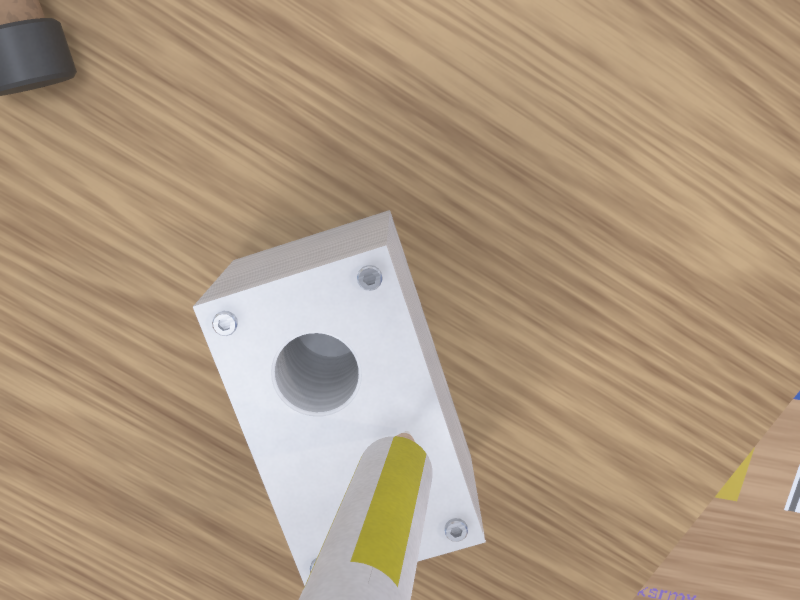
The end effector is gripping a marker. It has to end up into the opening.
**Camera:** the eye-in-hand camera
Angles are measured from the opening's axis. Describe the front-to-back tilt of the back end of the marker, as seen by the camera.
Leaning toward the camera

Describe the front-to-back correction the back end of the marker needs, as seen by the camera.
Leaning away from the camera

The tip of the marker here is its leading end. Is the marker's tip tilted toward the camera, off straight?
No.

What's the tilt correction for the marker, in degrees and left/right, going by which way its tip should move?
6° left

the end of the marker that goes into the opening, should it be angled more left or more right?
left

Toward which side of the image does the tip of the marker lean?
Right

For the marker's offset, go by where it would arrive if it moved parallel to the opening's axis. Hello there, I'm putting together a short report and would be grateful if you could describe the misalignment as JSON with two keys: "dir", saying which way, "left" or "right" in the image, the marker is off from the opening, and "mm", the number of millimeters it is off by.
{"dir": "right", "mm": 21}

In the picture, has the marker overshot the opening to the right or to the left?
It has overshot to the right.

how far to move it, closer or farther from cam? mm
closer, 11 mm
